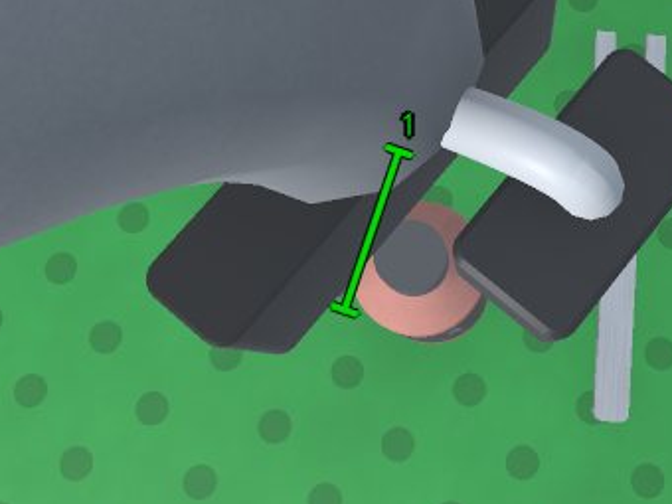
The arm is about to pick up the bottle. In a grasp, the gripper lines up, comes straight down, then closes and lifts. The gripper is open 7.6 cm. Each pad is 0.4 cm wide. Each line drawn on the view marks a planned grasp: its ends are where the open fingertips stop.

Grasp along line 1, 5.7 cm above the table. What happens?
A finger catches its edge, and pushes it aside.
